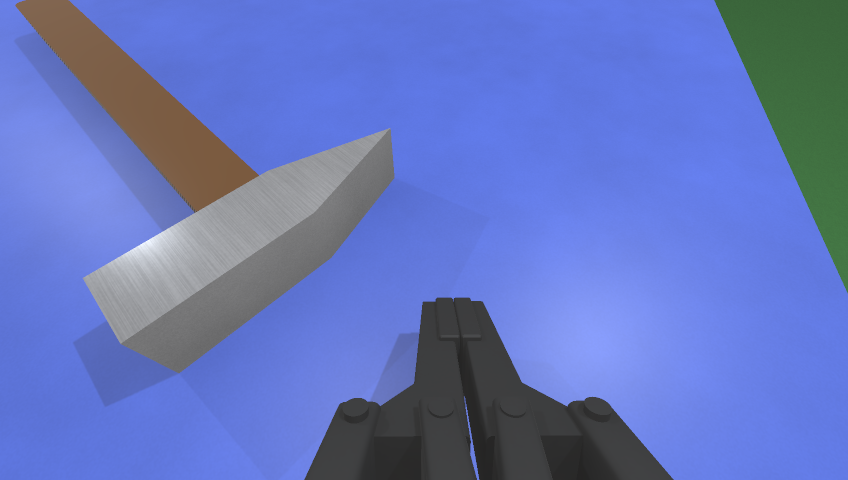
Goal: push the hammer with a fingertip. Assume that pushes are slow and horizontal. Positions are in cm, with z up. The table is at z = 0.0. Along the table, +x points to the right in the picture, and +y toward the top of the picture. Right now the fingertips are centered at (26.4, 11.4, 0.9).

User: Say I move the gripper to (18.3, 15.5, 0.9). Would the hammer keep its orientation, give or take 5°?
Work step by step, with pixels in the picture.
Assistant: The push goes from (452, 323) to (233, 219).
In the picture, it goes mostly left.
The center of mass is at (235, 217). Projected to the push's height, it's at (240, 224).
The push's line passes through the center of mass.
Pushing left, through the center of mass, slides it with almost no turn.
Answer: Yes.

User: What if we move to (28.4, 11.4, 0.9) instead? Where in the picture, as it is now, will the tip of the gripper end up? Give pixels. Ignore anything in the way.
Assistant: (516, 323)

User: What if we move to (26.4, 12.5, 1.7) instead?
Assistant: (452, 277)

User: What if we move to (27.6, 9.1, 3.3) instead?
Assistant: (520, 376)
